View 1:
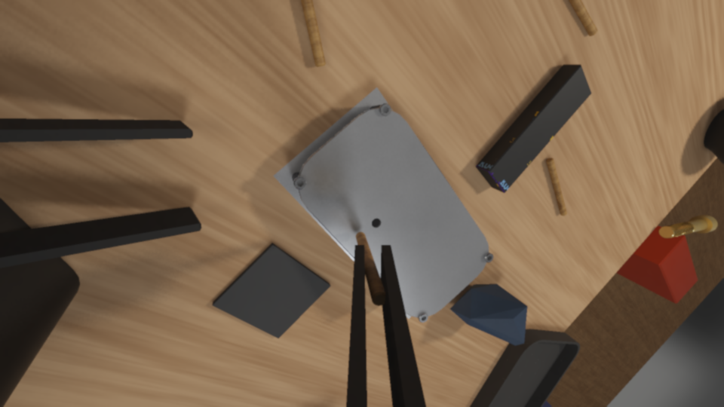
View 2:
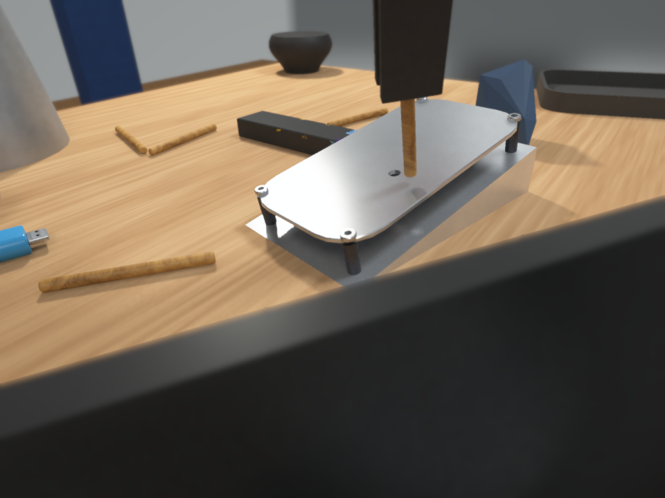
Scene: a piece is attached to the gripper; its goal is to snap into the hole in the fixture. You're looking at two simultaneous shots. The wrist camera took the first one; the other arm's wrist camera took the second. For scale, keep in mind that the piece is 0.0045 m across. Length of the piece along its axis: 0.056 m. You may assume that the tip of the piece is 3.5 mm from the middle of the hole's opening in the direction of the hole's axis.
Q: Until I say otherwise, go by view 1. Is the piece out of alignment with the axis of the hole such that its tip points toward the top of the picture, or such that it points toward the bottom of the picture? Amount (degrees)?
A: 1° down

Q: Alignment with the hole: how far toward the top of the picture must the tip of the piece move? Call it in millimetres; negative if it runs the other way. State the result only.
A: 4

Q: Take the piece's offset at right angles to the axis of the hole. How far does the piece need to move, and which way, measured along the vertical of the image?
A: 4 mm toward the top

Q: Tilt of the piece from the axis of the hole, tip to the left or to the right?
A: right

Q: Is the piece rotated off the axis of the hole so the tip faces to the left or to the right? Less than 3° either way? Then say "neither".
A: right

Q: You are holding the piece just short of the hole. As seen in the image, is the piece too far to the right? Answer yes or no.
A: No

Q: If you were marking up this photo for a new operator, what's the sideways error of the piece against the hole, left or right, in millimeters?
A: Left, 9 mm
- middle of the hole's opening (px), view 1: (376, 223)
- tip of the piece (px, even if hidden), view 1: (360, 236)
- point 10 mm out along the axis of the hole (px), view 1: (383, 229)
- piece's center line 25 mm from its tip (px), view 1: (366, 257)
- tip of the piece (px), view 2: (410, 174)
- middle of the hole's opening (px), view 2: (394, 173)
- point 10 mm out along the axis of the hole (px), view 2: (392, 149)
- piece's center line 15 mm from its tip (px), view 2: (409, 139)
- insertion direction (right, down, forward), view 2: [0.16, 0.77, 0.62]
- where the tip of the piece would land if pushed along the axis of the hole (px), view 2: (410, 182)
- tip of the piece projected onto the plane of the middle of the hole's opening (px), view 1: (358, 233)
